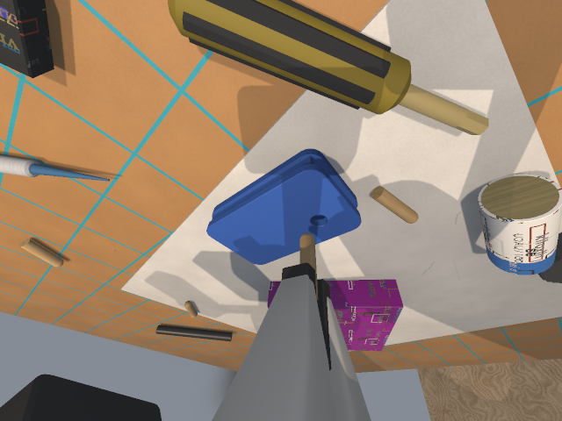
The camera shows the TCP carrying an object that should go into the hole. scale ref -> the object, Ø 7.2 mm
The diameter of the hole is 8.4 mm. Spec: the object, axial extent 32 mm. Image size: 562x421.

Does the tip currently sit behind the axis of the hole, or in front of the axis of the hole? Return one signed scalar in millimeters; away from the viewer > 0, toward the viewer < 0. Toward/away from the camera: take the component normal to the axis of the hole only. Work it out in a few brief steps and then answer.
Tip at (307, 234), hole at (318, 220)
Gap along the axis ≈ 6.0 mm
Pushed straight in, it lands at (307, 225)
Its miss has a component of 3.8 px away from the viewer
Scale that way ≈ 1.3 px/mm
Offset = 3.8 / 1.3 = 2.9 mm
Answer: +2.9
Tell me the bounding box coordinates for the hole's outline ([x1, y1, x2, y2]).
[310, 215, 327, 226]
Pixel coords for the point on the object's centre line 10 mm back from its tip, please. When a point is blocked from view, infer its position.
(307, 252)
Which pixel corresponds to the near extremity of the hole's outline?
(318, 215)
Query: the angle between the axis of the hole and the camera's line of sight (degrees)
49°
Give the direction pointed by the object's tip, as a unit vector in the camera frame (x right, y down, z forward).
[0.05, -0.75, 0.66]
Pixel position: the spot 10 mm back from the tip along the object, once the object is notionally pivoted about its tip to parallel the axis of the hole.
(307, 251)
